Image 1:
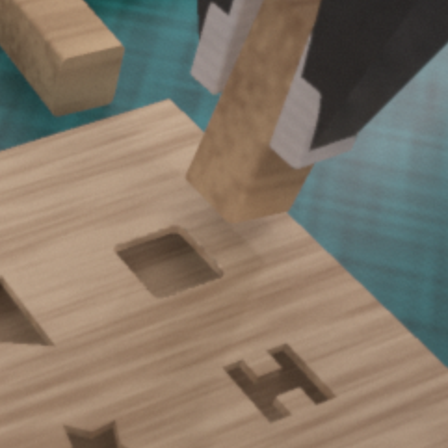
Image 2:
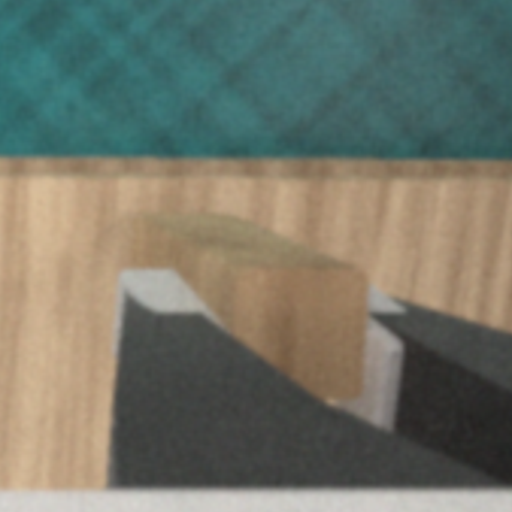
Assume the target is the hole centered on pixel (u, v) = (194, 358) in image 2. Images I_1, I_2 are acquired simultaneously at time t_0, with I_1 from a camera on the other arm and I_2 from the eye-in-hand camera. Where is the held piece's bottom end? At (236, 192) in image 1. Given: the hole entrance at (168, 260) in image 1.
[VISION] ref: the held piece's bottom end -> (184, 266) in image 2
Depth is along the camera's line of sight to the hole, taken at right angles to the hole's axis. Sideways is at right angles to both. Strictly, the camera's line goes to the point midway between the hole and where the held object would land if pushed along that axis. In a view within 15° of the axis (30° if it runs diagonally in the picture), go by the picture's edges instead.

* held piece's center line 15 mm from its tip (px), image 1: (278, 109)
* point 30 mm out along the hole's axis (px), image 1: (220, 95)
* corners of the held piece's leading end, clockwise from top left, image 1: (181, 175), (243, 163), (292, 210), (229, 224)
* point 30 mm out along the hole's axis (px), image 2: (292, 480)
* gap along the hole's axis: 5.2 mm
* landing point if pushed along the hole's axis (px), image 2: (170, 251)
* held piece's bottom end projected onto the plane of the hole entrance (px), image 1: (227, 218)

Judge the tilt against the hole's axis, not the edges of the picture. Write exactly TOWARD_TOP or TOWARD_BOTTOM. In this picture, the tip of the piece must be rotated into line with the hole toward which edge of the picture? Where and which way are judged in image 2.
TOWARD_TOP

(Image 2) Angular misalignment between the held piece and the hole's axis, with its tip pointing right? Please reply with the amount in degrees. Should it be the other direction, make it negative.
0

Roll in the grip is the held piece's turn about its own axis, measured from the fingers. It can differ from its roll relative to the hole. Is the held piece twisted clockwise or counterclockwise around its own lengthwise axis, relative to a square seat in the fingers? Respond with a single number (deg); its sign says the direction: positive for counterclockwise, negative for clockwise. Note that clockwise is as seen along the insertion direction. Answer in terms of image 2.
0

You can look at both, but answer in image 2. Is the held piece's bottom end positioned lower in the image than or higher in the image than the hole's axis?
higher

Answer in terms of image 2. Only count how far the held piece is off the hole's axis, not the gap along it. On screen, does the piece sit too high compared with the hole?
Yes

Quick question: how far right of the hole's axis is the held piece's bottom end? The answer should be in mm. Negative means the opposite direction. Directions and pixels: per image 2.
-4.1

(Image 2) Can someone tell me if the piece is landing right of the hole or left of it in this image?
It's landing left of it.

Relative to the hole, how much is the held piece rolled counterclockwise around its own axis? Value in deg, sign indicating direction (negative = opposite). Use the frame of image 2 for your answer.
0

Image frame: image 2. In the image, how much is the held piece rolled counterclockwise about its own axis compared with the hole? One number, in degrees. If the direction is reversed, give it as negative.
0

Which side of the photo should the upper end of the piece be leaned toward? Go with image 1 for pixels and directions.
The left.
